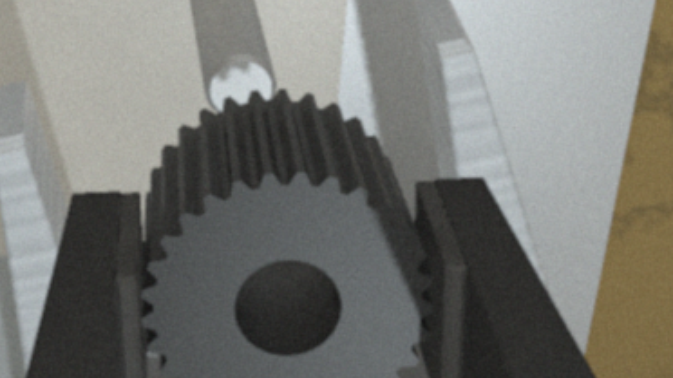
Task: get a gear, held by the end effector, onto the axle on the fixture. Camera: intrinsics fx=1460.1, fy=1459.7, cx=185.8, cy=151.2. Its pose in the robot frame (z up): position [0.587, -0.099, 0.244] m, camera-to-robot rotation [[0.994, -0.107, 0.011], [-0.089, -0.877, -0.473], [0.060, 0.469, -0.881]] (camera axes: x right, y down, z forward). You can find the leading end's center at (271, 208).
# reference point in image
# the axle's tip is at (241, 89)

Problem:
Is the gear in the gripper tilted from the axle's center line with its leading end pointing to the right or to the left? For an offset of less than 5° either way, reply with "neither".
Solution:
neither

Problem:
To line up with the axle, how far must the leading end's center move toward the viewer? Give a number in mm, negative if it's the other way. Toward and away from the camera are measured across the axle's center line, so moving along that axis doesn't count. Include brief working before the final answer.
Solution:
Leading end at (271, 208), axle at (241, 89)
Gap along the axis ≈ 34.8 mm
Pushed straight on, it lands at (241, 73)
Its miss has a component of 15.6 px toward the viewer
Scale that way ≈ 6.95 px/mm
Offset = 15.6 / 6.95 = 2.2 mm
Final answer: -2.2

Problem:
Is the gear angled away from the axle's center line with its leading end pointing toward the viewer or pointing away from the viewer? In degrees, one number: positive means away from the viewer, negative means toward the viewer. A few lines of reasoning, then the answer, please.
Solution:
If it were straight, the gear would be seen about 31° from end-on
It's seen about 24° from end-on
Its back end leans 31 - 24 = 7° toward the viewer, so its leading end points away from the viewer
Final answer: 7

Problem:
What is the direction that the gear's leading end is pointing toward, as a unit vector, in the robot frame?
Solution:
[0.04, -0.12, -0.99]

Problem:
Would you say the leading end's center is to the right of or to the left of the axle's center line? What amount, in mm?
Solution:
0.5 mm right

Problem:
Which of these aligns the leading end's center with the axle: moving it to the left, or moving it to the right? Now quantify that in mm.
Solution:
0.5 mm left

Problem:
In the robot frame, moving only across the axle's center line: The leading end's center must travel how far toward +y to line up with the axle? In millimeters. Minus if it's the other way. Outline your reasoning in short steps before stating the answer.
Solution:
Move to the right ≈ -0.5 mm, along [0.99, 0.12, 0.00]
Move away from the viewer ≈ 2.2 mm, along [0.12, -0.99, 0.00]
y: -0.5 × 0.12 + 2.2 × -0.99 = -2.2 mm
Final answer: -2.2

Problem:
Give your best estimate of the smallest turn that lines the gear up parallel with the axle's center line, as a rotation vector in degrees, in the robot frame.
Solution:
[7, 2, 0]

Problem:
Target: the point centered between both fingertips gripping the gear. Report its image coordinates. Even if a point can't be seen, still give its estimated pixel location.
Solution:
(278, 257)

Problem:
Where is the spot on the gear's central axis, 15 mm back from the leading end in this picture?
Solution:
(281, 269)

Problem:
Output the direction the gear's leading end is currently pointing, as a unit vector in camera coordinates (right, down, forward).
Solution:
[-0.01, -0.36, 0.93]
